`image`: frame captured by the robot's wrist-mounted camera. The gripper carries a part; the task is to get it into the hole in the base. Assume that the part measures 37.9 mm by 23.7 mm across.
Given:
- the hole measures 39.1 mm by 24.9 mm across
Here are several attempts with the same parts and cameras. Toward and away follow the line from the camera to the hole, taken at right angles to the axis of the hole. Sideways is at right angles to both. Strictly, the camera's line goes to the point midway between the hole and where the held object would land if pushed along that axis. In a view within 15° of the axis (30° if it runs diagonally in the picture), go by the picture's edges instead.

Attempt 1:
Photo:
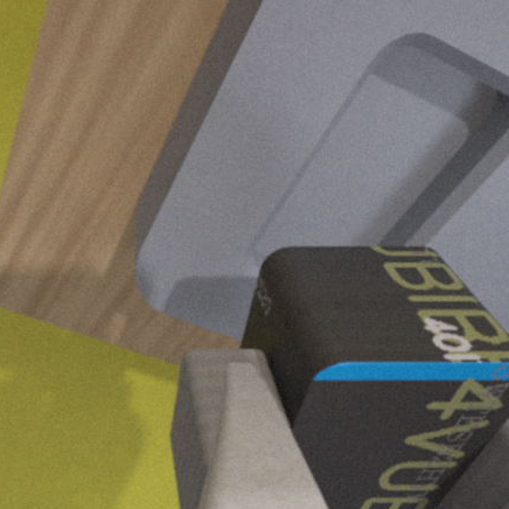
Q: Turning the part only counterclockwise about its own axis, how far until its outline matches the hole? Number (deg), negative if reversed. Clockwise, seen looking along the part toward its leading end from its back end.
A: -20.2
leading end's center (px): (313, 358)
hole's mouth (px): (373, 199)
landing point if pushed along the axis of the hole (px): (282, 264)
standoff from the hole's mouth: 26.7 mm

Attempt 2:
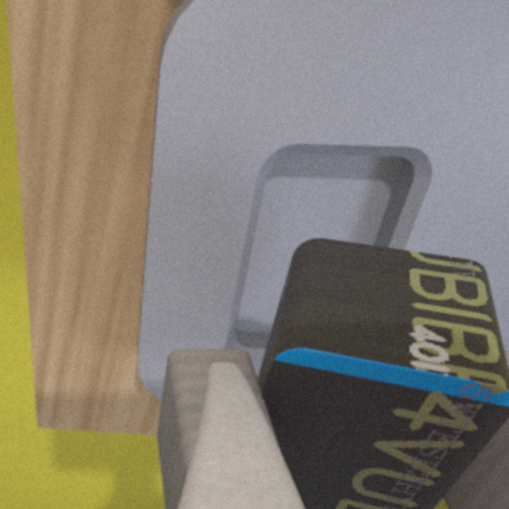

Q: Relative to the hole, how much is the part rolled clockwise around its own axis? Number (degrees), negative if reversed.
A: 0.0
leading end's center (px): (345, 358)
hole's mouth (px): (317, 268)
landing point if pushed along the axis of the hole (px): (307, 279)
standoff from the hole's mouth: 27.8 mm

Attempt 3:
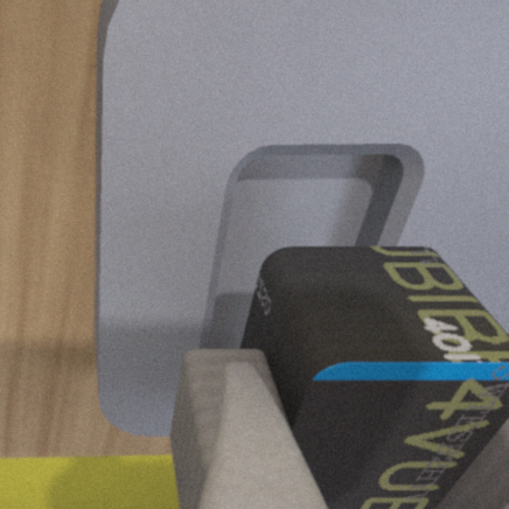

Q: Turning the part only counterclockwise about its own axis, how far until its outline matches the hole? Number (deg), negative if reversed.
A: 0.0

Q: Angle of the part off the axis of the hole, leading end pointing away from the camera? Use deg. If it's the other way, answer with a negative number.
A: -1.8
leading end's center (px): (313, 358)
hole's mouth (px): (295, 284)
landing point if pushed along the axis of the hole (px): (288, 313)
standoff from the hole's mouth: 13.1 mm
